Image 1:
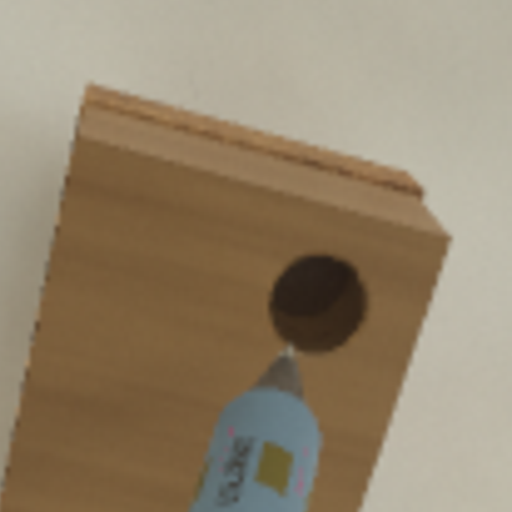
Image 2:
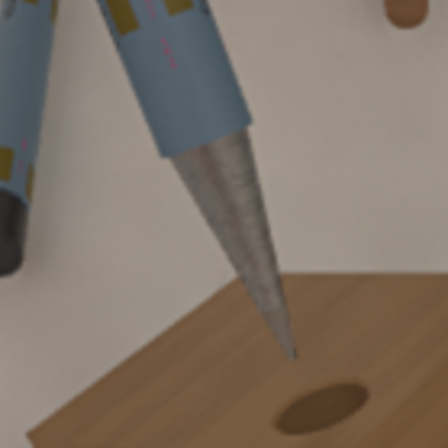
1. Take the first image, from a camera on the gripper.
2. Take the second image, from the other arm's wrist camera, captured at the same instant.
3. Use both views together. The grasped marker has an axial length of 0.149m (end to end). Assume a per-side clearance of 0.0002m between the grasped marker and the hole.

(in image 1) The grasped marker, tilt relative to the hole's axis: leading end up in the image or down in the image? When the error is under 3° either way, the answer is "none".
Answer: Up

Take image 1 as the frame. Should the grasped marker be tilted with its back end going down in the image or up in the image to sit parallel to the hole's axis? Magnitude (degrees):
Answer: 5.8° up

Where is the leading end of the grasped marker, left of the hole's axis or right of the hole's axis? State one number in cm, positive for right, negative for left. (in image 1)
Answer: -0.45

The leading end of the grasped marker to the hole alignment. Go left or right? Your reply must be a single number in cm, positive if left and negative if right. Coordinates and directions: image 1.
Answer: -0.45

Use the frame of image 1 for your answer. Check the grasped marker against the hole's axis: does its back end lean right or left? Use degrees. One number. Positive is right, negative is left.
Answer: -8.9

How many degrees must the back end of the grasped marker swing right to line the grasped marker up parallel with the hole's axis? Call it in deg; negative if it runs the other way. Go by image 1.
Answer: 8.9

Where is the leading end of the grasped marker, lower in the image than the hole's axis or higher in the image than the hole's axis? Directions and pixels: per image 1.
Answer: Lower

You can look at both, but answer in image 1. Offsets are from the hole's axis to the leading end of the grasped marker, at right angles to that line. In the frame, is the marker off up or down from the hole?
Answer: down
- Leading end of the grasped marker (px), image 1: [289, 349]
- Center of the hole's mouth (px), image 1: [317, 306]
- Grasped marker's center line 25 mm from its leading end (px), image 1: [273, 414]
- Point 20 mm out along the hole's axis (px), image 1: [329, 339]
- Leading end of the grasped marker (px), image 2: [293, 358]
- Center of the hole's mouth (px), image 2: [321, 405]
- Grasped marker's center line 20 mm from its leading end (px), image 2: [244, 233]
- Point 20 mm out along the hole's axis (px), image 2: [273, 287]
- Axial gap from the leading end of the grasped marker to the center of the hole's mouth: 0.60 cm
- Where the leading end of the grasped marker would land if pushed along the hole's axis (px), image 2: [306, 391]
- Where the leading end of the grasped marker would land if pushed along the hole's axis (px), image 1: [286, 339]
